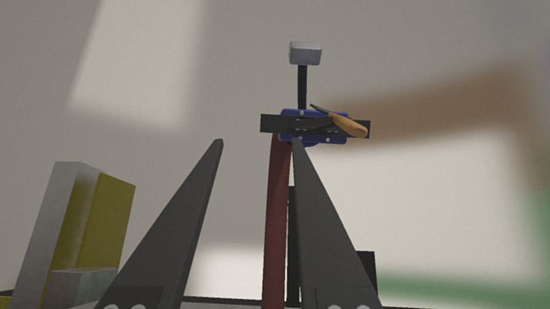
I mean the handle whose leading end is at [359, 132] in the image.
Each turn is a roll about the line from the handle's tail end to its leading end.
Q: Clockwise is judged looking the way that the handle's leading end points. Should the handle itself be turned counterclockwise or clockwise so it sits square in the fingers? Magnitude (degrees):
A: 17° clockwise
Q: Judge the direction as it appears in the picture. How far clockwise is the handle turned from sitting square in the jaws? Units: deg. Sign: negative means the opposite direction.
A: 17
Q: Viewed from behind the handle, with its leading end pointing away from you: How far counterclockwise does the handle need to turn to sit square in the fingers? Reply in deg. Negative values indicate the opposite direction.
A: -17
